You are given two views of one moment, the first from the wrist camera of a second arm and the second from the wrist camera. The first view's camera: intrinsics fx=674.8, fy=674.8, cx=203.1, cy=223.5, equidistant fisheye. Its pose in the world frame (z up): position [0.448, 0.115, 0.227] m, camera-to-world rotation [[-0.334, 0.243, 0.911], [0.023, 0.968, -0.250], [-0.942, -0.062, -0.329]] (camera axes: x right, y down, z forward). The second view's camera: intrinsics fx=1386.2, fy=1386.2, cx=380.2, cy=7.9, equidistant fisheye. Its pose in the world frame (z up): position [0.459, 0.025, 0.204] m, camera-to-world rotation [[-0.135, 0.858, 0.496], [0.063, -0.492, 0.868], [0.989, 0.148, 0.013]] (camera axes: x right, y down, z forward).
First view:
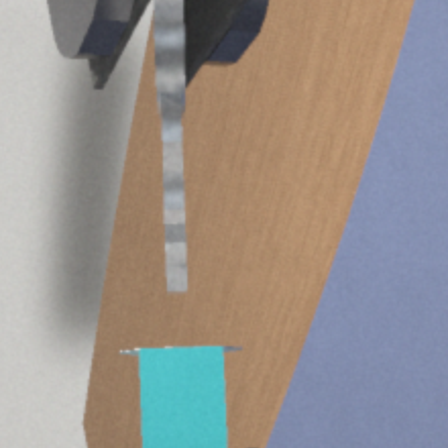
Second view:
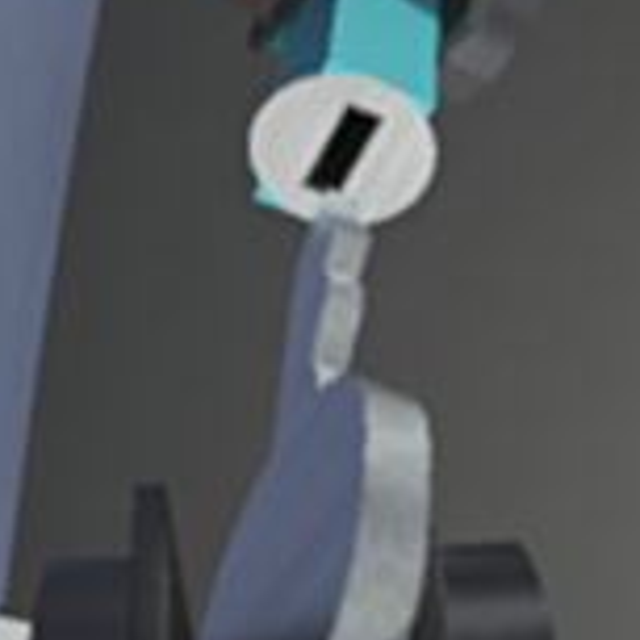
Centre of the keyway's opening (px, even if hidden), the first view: [181, 351]
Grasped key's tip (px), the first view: [177, 292]
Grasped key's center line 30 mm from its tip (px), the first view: [169, 56]
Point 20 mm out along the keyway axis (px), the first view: [175, 182]
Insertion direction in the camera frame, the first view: [0.04, 0.97, -0.24]
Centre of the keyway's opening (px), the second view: [341, 152]
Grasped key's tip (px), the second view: [338, 207]
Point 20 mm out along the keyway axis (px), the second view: [321, 331]
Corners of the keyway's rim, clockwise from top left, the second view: [347, 101], [385, 117], [336, 200], [300, 185]
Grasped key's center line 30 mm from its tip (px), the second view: [303, 533]
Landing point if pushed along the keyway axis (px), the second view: [344, 152]
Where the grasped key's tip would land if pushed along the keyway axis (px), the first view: [179, 351]
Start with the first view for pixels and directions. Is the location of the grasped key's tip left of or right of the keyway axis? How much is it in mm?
Left, 0.2 mm
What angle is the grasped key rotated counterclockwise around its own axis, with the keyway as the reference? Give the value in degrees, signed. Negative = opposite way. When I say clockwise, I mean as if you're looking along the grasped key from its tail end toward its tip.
0
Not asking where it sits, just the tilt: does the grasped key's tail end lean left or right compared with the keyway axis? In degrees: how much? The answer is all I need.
0 degrees
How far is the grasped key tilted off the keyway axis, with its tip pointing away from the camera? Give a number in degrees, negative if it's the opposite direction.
0
